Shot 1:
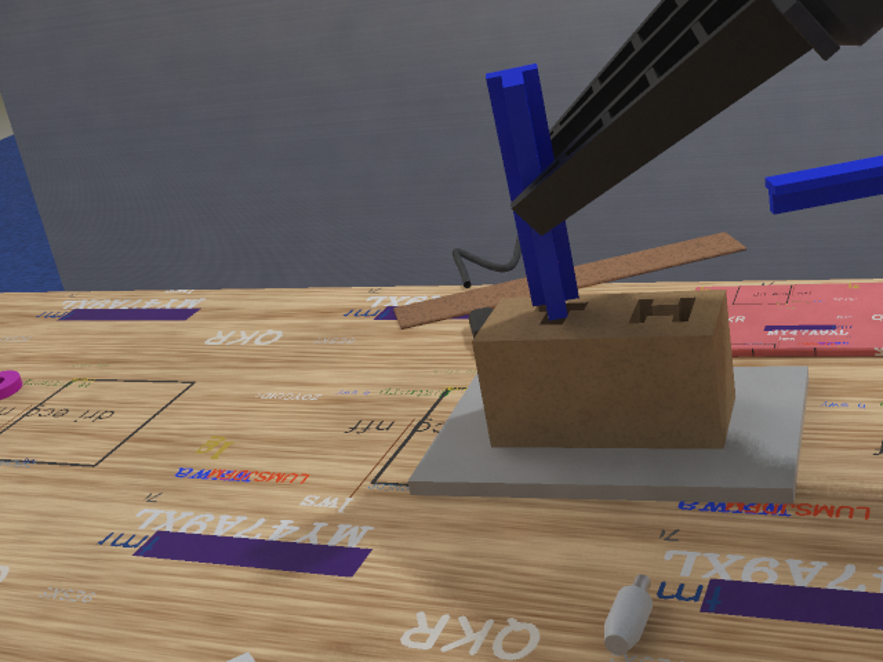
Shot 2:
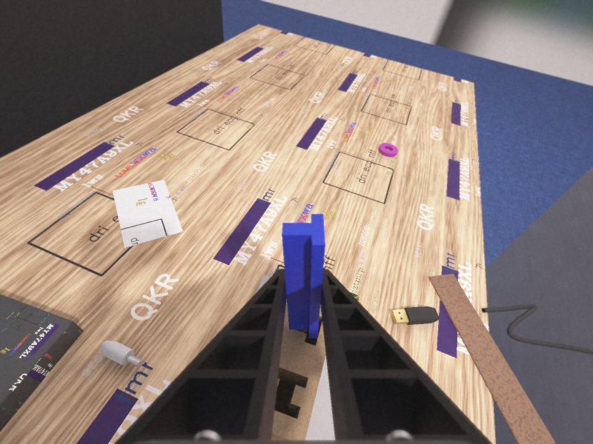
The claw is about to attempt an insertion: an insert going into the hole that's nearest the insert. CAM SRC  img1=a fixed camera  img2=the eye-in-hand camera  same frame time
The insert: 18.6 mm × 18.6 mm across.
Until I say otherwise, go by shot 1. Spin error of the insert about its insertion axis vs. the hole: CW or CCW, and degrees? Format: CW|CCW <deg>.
CCW 17
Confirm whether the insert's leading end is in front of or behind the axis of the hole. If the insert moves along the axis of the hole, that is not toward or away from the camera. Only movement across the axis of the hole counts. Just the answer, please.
in front
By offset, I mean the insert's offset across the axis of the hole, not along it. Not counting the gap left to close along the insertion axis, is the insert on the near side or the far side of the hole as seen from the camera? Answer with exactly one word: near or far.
near
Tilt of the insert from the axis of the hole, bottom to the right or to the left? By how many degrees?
2° right
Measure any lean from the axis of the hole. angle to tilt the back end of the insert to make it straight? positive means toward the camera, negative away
-7°
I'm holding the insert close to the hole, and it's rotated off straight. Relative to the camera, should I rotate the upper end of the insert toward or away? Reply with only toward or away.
away
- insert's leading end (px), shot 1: (556, 307)
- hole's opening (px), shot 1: (556, 313)
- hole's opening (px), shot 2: (305, 326)
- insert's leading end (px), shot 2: (303, 324)
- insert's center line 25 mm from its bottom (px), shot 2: (303, 306)
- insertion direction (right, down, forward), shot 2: [-0.13, 0.66, 0.74]
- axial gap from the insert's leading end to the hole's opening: 3.6 mm
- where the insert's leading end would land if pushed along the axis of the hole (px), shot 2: (302, 326)
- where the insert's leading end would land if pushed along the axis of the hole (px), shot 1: (557, 315)
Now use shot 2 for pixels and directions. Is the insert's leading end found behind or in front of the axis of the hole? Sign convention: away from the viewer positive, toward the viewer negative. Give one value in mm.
-0.8
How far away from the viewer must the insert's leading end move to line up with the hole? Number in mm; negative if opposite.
0.8
